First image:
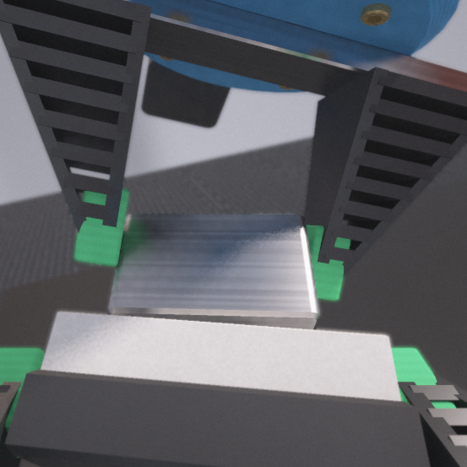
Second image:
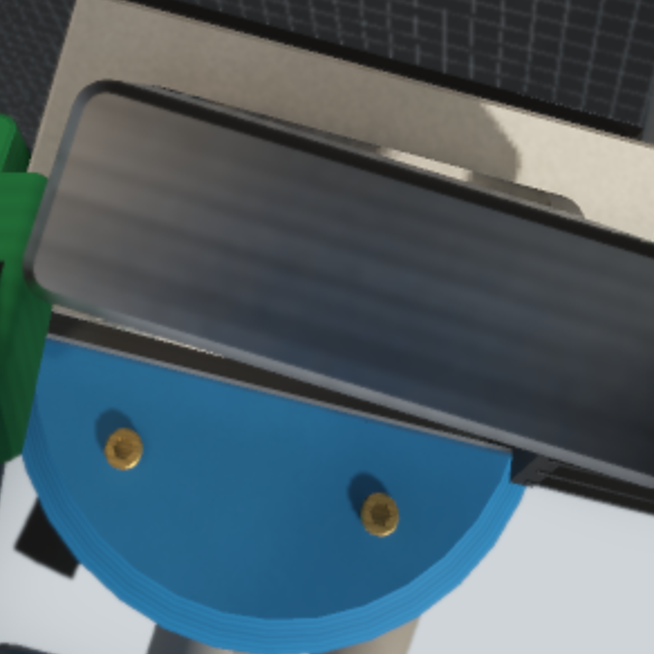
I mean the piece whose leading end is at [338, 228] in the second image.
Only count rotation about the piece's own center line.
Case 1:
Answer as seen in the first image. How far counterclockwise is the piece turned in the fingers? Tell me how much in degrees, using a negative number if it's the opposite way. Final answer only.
17
